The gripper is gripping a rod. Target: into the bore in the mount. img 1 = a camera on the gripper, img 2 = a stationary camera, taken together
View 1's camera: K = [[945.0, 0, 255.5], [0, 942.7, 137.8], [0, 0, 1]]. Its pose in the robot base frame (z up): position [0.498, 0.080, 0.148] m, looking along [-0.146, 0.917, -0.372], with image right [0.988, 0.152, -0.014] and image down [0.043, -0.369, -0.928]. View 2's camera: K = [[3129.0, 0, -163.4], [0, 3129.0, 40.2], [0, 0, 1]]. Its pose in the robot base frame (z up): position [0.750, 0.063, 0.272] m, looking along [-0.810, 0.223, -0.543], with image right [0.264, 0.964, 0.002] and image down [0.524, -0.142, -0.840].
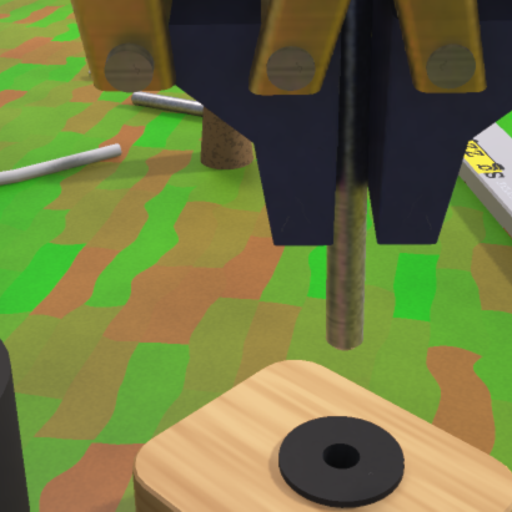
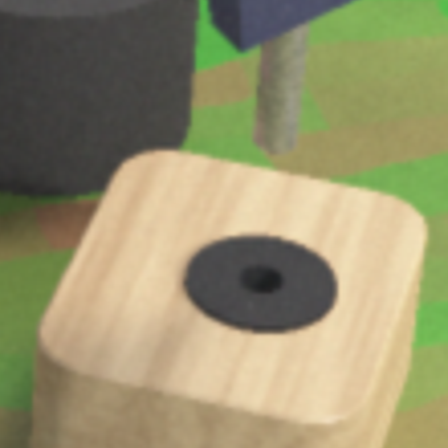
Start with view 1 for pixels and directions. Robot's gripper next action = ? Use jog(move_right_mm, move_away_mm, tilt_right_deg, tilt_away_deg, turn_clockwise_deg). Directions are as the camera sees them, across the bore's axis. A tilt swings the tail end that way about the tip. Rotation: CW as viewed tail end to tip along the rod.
jog(-0.1, 0.0, 0, 0, 0)
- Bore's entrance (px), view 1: [341, 456]
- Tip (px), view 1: [344, 343]
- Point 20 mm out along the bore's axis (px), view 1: [344, 331]
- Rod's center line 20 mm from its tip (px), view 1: [347, 203]
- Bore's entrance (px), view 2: [261, 279]
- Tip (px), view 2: [274, 146]
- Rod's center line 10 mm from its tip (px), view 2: [281, 69]
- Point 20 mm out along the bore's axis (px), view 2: [275, 132]
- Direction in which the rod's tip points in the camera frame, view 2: [-0.01, 0.84, 0.54]
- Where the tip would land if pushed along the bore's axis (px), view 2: [261, 279]
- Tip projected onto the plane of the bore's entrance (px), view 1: [341, 455]
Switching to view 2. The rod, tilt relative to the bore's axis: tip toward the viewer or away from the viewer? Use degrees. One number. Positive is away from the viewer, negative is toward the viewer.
0
